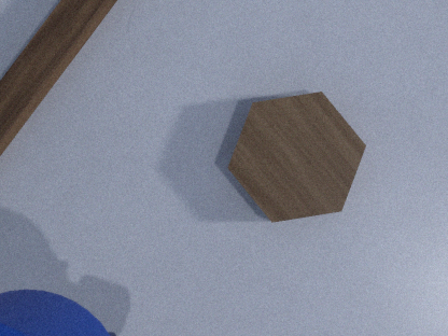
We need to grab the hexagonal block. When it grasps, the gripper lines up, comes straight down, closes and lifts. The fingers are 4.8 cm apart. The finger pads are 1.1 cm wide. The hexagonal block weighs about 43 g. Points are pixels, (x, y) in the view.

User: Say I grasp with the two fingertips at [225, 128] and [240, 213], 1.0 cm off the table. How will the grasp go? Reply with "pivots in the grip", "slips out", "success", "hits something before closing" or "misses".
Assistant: slips out
